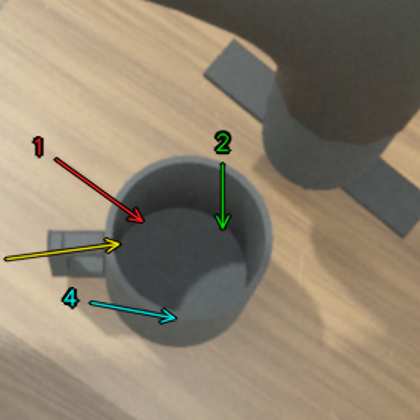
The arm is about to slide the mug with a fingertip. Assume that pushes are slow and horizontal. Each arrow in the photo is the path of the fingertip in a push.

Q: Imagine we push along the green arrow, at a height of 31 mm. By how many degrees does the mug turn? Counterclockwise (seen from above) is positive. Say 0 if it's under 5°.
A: -17
